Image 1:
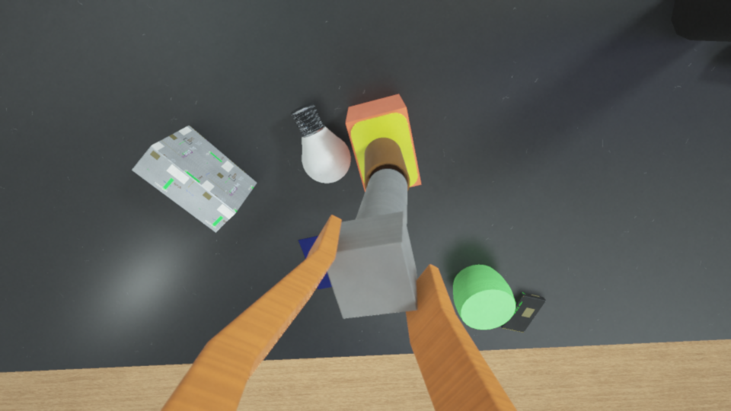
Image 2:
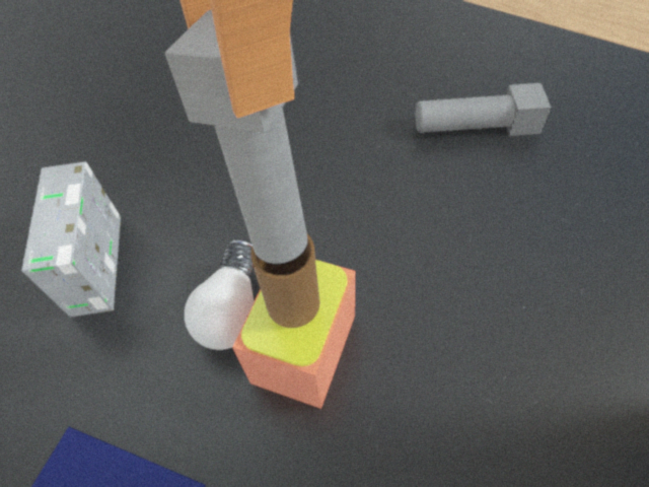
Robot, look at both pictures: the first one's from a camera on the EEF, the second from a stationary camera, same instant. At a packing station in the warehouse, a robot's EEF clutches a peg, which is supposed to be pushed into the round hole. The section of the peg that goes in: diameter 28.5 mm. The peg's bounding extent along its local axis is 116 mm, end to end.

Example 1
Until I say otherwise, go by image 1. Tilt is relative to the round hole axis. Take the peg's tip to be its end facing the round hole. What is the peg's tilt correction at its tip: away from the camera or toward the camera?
The tip needs 5.7° toward the camera.
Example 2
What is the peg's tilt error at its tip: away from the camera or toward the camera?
The tip is off by 5.7° away from the camera.
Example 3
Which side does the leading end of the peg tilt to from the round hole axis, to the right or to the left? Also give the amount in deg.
6.4° right
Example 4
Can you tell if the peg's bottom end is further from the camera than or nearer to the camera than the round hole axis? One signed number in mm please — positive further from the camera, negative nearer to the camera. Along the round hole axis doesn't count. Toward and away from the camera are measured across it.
0.1
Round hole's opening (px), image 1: (387,183)
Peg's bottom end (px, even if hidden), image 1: (387,187)
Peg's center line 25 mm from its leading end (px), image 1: (385,200)
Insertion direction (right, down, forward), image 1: [0.00, -0.46, 0.89]
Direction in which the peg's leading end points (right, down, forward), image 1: [0.12, -0.39, 0.91]
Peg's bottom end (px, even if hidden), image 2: (280,243)
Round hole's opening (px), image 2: (282,251)
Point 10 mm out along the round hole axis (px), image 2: (280,240)
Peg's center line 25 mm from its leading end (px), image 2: (272,210)
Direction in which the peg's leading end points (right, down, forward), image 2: [0.10, 0.65, 0.75]
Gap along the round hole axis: 7.1 mm
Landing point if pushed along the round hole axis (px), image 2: (282,251)
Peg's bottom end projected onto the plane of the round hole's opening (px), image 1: (387,183)
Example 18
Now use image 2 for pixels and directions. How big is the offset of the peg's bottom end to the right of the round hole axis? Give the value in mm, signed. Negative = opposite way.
-0.1
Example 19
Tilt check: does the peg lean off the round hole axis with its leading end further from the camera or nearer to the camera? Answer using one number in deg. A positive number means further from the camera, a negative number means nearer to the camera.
-8.4
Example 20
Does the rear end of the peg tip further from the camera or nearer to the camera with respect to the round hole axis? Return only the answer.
Further
